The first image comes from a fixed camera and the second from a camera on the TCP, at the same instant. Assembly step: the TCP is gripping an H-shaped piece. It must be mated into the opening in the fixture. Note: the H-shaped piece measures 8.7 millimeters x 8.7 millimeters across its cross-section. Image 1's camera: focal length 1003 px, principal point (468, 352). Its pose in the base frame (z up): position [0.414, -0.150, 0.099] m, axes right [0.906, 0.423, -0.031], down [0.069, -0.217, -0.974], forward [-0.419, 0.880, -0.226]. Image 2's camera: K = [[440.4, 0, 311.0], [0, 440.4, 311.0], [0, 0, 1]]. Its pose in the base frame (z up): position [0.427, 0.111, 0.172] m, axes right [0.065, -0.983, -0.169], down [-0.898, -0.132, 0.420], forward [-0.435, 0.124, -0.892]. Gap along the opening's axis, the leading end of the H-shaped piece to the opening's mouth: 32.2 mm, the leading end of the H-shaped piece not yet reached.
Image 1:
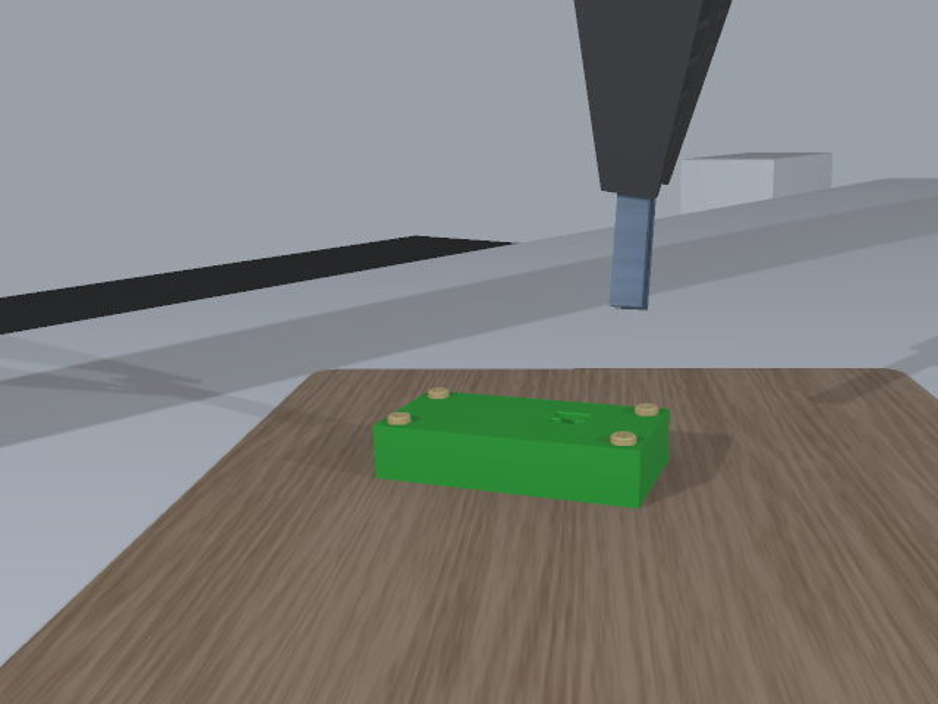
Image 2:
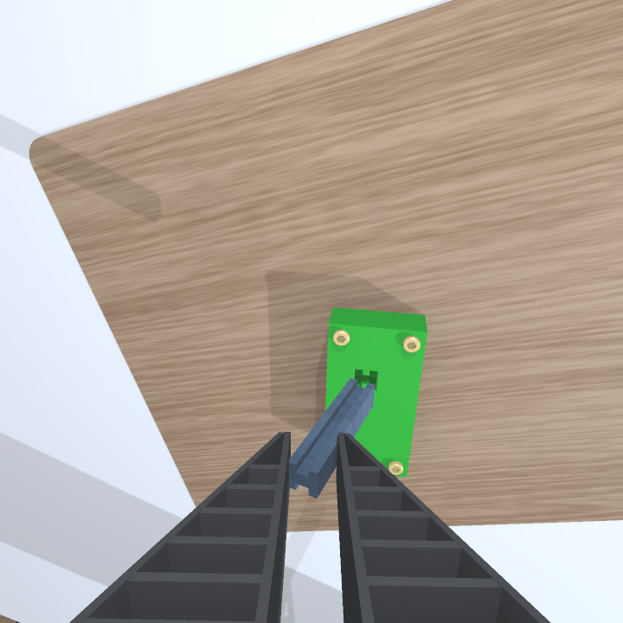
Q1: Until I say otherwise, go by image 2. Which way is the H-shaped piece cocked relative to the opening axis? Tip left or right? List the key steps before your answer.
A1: Tip at (361, 392)
30 mm back along its center line: (324, 447)
If it were straight, that would be at (354, 455)
The difference has a component of 31.3 px left
At about 3.59 px/mm, that's 31.3 / 3.59 = 8.7 mm
Its rear end leans asin(8.7 / 30) = 17° that way, so its tip points right
Answer: Right
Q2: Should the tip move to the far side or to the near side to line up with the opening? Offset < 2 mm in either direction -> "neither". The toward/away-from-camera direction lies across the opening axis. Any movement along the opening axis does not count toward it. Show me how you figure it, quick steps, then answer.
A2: Image 2: tip at (361, 392), opening at (365, 380)
Image 1: tip at (628, 307), opening at (569, 417)
Let g be the gap along the axis, d the offset away from image 2's camera, and s the offset to the right in image 2
s ≈ -0.8 mm
In image 2 it looks 4.0 mm out along the axis: 0.56 g + 0.83 d = 4.0
In image 1 it looks 29.5 mm out along the axis: 0.96 g + 0.09 d - 0.28 s = 29.5
Solving: g = 32.1 mm, d = -16.8 mm
Answer: Far side
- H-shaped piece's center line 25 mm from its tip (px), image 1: (635, 215)
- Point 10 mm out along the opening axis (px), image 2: (363, 394)
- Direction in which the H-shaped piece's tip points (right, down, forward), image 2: [0.45, -0.38, 0.81]
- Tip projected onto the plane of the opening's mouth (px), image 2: (367, 345)
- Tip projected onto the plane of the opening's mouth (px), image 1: (627, 422)
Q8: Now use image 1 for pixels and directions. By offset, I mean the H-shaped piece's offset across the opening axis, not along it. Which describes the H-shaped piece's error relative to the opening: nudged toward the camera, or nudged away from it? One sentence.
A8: It's nudged toward the camera.
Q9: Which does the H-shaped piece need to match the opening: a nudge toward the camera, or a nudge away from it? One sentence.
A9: It needs a nudge away from the camera.
